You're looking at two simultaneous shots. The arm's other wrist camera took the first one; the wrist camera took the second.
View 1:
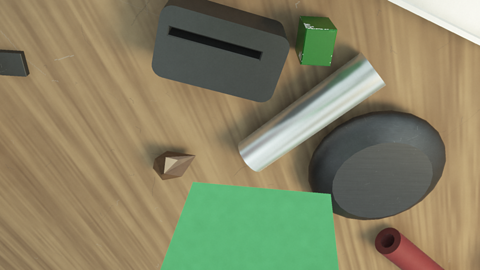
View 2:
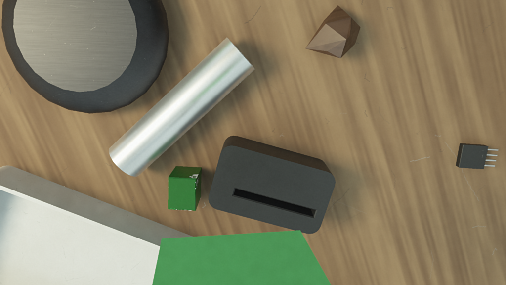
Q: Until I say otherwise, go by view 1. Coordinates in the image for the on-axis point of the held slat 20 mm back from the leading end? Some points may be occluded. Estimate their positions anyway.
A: (254, 234)

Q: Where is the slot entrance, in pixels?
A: (215, 43)

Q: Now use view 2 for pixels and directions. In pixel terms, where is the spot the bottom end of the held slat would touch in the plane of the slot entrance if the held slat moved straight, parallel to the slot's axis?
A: (240, 166)

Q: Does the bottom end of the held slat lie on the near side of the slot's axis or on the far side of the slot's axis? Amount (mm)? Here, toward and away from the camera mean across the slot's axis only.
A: 22.8 mm to the near side

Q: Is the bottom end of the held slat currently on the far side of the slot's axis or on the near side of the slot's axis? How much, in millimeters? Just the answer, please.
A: 22.8 mm to the near side

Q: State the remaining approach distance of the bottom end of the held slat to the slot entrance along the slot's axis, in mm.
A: 88.6 mm

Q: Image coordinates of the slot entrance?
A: (274, 203)

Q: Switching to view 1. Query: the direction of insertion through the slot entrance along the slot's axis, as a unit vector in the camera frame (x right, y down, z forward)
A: [0.00, -0.55, 0.84]

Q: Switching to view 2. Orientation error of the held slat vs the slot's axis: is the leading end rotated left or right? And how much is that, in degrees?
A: 8° left

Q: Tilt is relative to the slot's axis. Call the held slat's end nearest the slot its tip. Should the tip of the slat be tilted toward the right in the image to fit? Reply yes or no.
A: yes

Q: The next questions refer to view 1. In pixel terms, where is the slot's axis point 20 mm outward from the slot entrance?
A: (213, 58)

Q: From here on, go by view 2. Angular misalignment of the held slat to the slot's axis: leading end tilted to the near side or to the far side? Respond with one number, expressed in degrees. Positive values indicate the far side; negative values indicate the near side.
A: -1

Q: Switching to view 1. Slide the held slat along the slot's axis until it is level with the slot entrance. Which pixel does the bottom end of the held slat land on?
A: (252, 82)

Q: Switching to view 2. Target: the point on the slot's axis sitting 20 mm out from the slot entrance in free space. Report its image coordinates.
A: (277, 217)

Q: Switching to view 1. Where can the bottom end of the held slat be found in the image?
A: (260, 190)

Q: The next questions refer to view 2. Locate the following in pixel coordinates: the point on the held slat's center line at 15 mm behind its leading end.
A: (236, 260)

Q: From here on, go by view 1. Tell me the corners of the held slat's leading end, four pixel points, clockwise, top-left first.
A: (193, 181), (330, 193), (329, 200), (193, 188)

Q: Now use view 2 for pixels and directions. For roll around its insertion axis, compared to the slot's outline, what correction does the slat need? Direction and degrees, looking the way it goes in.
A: Clockwise 16°

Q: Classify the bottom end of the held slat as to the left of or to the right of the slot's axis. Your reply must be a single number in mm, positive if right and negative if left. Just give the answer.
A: -19.0

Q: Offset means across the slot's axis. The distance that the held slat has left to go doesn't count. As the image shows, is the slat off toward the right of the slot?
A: No

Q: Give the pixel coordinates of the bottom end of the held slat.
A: (232, 238)
